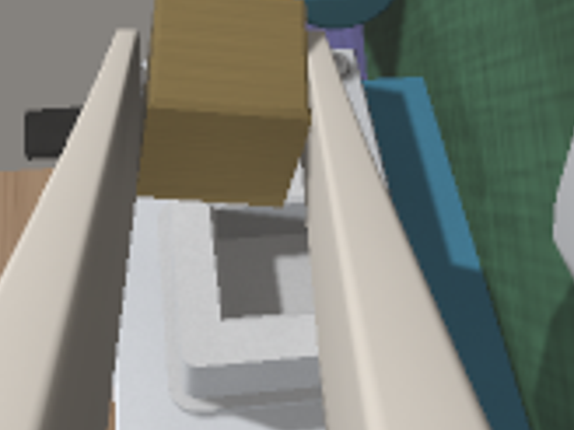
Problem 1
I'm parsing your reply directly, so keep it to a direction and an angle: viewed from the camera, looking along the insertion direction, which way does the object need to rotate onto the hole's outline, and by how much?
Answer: counterclockwise 6°

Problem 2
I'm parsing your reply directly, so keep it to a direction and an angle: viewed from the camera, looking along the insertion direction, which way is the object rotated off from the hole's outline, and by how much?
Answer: clockwise 6°

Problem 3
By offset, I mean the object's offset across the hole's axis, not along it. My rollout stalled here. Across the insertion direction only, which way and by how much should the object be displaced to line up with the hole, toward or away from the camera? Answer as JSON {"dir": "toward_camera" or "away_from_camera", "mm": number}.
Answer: {"dir": "away_from_camera", "mm": 5.9}

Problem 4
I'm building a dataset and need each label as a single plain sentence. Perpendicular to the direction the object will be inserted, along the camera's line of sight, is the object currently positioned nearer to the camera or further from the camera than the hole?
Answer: It is positioned nearer to the camera.

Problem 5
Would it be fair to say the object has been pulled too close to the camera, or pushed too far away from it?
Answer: pulled

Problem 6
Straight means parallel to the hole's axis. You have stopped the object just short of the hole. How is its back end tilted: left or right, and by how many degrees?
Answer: Right, 5°

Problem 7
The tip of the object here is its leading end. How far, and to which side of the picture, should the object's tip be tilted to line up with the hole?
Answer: 5° to the right

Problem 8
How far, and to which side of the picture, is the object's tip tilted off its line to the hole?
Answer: 5° to the left

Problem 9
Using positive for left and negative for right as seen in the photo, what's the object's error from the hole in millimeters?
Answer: +11.6 mm

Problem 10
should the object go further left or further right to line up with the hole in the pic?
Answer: further right

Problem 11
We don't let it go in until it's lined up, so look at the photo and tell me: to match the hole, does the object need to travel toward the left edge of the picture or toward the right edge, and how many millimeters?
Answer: Toward the right edge, 11.6 mm
